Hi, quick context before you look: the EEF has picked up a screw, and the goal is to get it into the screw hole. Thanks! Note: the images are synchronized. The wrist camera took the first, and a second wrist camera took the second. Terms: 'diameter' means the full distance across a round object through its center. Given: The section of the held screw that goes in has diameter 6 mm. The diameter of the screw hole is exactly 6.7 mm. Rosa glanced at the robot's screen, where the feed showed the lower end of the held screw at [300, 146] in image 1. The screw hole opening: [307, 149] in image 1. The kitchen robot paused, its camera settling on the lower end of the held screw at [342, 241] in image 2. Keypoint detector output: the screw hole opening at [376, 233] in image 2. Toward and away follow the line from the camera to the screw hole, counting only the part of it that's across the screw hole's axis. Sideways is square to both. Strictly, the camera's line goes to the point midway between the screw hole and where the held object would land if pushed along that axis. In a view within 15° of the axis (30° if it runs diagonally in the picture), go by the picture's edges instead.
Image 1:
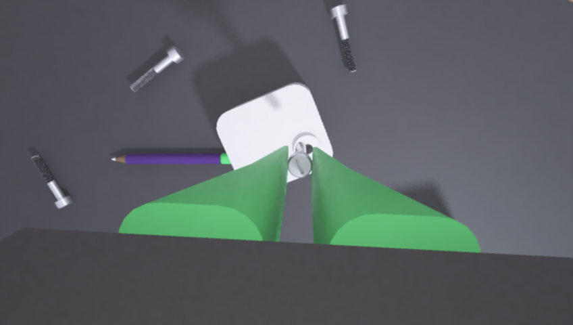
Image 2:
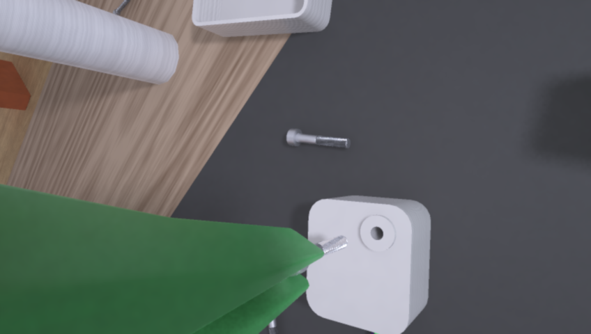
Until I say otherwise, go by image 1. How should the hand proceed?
Move the screw 0.0043 m to the right and 0.0064 m toward the bottom of the picture. Then push it straight in.
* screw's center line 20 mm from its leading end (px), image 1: [300, 154]
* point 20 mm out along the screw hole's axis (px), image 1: [308, 156]
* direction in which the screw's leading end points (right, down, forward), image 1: [0.05, -0.25, 0.97]
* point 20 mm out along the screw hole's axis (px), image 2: [360, 239]
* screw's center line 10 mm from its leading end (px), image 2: [331, 245]
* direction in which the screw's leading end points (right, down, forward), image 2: [0.55, 0.01, 0.83]
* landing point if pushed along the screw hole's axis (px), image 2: [362, 234]
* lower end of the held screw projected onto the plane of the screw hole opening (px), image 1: [301, 139]
